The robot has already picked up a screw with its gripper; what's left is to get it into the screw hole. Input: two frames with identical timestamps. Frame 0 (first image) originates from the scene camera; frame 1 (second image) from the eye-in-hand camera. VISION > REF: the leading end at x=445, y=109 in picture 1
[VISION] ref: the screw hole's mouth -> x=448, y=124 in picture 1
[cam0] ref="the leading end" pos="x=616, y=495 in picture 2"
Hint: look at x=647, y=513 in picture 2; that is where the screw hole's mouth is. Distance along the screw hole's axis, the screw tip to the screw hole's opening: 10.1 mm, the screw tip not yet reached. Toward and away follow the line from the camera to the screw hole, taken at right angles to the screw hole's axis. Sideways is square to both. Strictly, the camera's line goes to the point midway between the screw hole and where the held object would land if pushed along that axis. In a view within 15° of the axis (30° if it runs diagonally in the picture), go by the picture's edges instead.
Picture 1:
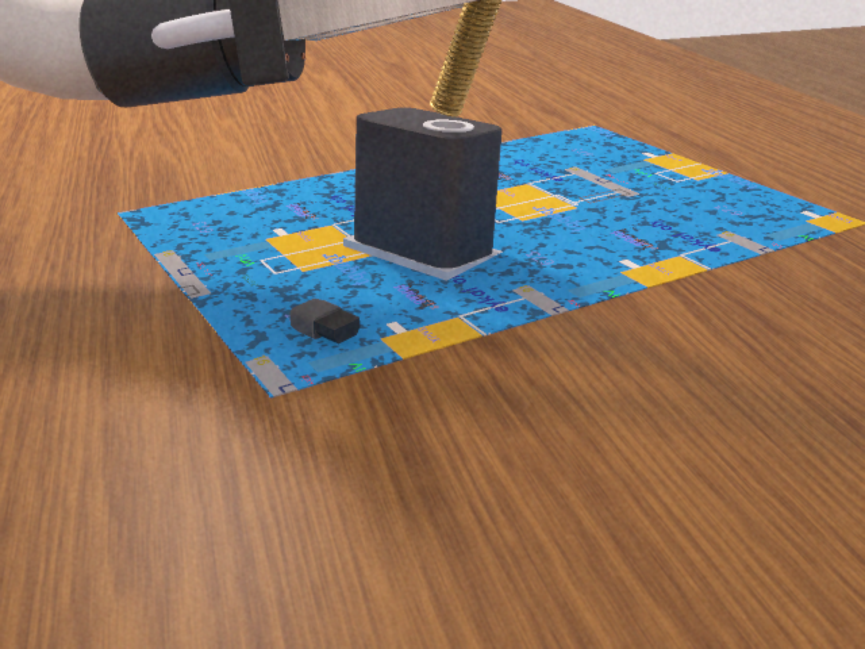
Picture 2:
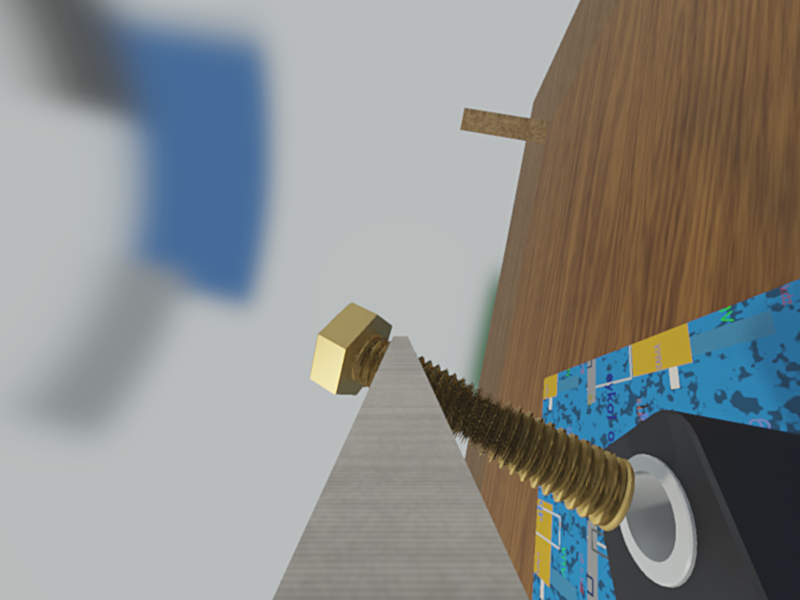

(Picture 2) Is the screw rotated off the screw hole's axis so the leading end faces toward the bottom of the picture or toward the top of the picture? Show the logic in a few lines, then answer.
Leading end at x=616, y=495
50 mm back along its center line: x=450, y=403
If it were straight, that would be at x=434, y=452
The difference has a component of 53.4 px toward the top of the picture
At about 3.36 px/mm, that's 53.4 / 3.36 = 15.9 mm
Its tail end leans asin(15.9 / 50) = 19° that way, so its leading end points toward the bottom of the picture
Answer: Down
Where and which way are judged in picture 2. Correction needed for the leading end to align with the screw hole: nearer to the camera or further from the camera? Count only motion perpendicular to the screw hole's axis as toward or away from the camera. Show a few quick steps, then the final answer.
Picture 2: leading end at x=616, y=495, screw hole at x=647, y=513
Picture 1: leading end at x=445, y=109, screw hole at x=448, y=124
Let g be the gap along the axis, d the offset away from picture 2's camera, and s the offset downward in picture 2
s ≈ -2.7 mm
In picture 2 it looks 6.2 mm out along the axis: 0.86 g + 0.51 d + 0.01 s = 6.2
In picture 1 it looks -2.6 mm across the axis (right is positive): 0.83 d - 0.56 s = -2.6
Solving: g = 10.2 mm, d = -5.0 mm
Answer: Further
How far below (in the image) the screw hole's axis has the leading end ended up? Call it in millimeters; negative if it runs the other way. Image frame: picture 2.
-2.7
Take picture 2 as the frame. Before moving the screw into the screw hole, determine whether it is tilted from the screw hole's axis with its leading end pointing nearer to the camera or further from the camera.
Nearer
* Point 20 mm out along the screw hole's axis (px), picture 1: x=450, y=90
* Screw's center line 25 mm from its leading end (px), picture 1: x=458, y=69
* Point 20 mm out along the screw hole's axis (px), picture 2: x=570, y=495
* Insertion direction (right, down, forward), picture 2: [0.98, 0.16, -0.15]
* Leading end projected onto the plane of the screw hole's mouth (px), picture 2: x=657, y=504
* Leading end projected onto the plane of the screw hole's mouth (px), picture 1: x=444, y=126
